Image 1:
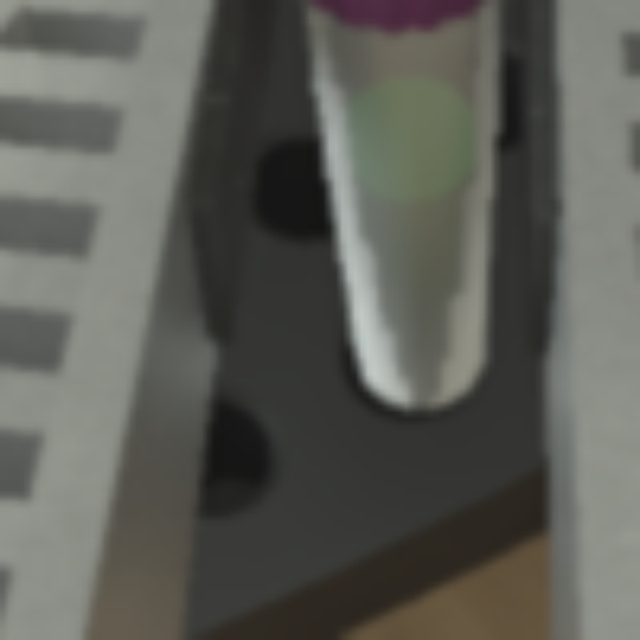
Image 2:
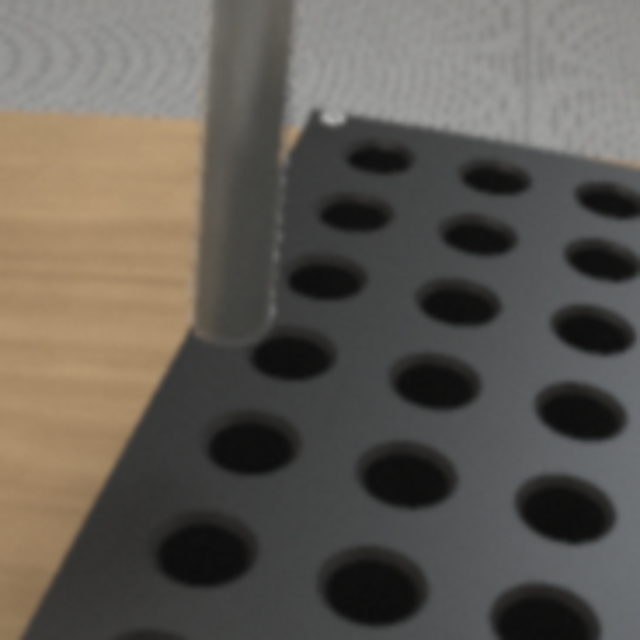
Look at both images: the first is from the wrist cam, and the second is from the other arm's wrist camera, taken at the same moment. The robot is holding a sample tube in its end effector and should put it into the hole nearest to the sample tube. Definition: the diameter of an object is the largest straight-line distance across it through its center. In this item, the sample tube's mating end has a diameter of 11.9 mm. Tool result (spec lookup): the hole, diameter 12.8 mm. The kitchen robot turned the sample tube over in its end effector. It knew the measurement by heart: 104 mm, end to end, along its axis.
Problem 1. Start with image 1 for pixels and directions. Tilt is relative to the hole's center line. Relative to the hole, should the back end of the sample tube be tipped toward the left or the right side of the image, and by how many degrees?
Toward the right side, 3 degrees
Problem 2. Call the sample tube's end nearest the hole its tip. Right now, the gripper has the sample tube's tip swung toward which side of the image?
Right
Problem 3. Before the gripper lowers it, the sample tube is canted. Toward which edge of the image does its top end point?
Left
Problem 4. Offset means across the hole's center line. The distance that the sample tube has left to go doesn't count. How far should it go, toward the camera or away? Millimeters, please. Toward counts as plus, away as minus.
-4.8 mm
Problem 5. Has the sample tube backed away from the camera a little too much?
No
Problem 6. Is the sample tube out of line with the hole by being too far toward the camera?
Yes
